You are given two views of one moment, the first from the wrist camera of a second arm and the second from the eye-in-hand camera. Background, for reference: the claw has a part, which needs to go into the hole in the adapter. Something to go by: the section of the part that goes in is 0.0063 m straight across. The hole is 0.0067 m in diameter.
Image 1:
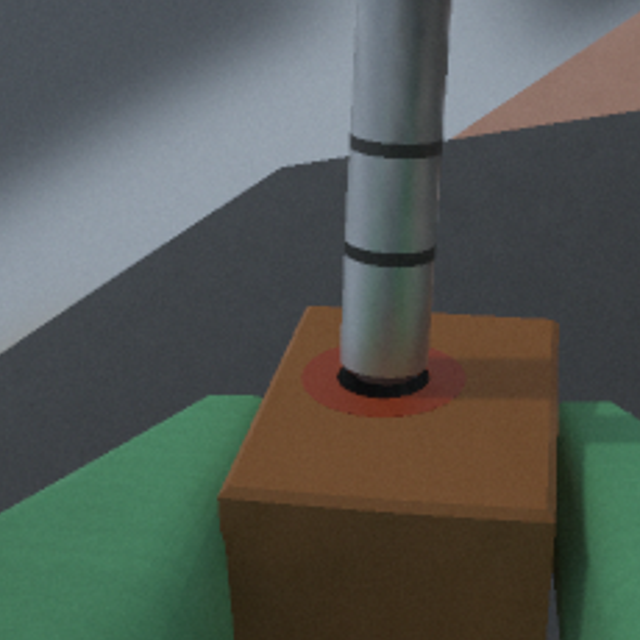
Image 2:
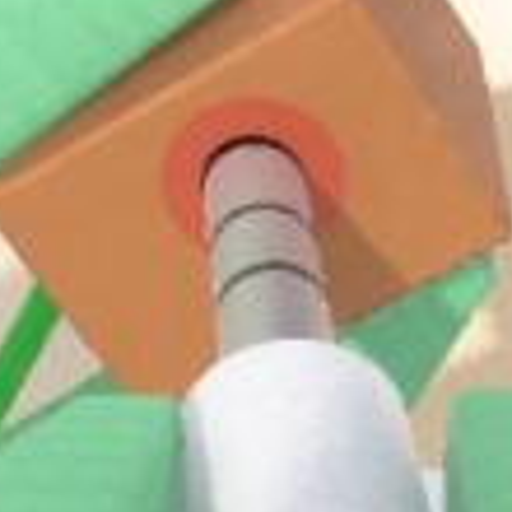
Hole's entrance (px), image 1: (383, 377)
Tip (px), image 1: (383, 372)
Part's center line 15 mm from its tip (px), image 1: (394, 169)
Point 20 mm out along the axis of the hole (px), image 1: (384, 108)
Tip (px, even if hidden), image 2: (253, 184)
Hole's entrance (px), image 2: (253, 181)
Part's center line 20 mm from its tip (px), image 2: (276, 342)
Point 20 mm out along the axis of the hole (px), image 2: (242, 344)
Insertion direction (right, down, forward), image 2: [-0.02, -0.39, 0.92]
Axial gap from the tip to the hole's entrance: 0.4 mm
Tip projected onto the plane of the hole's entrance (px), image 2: (253, 182)
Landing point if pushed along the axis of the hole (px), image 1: (383, 377)

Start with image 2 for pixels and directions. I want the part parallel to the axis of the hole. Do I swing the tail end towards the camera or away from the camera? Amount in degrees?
1 degree away

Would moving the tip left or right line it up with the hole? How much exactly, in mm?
0.0 mm

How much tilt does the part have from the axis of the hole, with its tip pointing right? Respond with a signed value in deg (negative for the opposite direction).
-5

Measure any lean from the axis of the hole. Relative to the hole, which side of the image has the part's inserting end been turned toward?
Left

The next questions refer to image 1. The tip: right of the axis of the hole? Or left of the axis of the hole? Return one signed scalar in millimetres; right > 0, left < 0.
0.0
